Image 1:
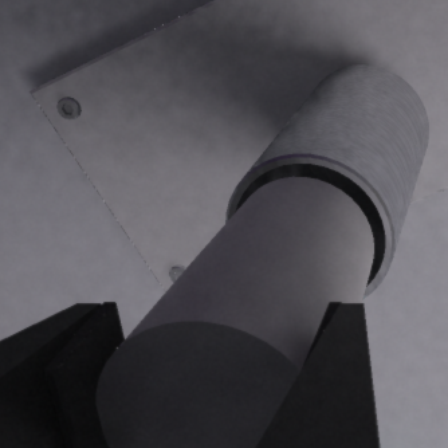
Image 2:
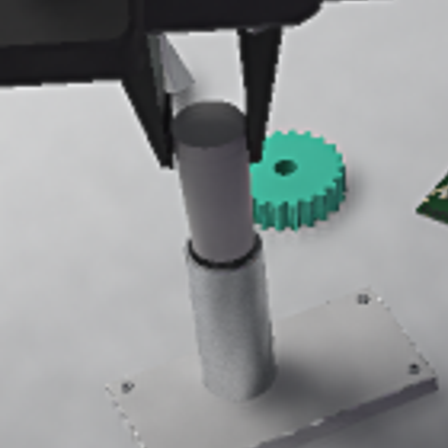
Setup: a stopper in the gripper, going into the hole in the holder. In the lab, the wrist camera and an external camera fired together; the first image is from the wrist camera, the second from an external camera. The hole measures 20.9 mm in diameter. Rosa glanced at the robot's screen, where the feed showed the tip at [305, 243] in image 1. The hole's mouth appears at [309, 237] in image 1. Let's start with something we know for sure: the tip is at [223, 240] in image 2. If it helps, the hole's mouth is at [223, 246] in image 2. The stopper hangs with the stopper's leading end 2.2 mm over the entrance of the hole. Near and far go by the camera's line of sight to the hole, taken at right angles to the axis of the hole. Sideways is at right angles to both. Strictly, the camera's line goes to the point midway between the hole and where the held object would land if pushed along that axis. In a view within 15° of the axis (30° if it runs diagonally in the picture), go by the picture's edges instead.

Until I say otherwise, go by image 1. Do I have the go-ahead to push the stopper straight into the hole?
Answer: Yes. It's lined up and straight, so guide it straight in.
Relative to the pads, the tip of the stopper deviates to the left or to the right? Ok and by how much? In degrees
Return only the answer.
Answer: 0.0°
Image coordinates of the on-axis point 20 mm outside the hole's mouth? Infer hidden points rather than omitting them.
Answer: [277, 299]
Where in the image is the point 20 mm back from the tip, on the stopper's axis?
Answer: [271, 307]
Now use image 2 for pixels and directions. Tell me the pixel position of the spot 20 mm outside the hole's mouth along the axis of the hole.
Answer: [217, 195]
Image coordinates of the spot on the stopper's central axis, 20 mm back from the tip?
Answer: [217, 190]
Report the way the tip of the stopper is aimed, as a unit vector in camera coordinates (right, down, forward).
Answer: [0.00, 0.73, 0.69]
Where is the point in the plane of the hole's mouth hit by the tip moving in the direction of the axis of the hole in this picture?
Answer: [224, 246]
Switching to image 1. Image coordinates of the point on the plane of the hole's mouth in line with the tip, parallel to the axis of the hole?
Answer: [308, 237]
